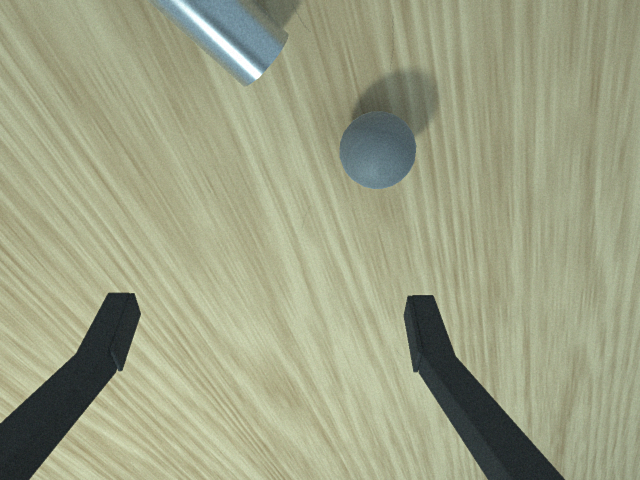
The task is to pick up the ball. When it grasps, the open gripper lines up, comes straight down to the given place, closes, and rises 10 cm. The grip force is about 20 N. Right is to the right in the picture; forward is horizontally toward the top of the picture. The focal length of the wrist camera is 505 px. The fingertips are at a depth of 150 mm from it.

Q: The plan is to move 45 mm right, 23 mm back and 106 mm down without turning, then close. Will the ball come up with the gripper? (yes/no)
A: no

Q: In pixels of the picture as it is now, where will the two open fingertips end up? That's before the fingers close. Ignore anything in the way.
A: (299, 169) and (462, 171)

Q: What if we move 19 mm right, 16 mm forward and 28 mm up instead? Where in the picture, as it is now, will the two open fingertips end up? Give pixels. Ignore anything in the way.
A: (174, 346) and (510, 347)

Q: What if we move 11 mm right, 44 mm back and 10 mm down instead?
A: (205, 362) and (418, 363)

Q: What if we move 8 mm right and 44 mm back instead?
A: (191, 386) and (414, 387)

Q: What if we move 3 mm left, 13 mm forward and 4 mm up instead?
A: (110, 282) and (401, 285)

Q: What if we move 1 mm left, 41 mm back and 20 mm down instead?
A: (174, 336) and (382, 337)

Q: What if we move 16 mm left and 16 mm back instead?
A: (100, 336) and (351, 338)

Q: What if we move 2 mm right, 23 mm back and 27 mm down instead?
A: (177, 290) and (393, 292)

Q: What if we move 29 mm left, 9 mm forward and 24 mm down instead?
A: (61, 227) and (309, 230)
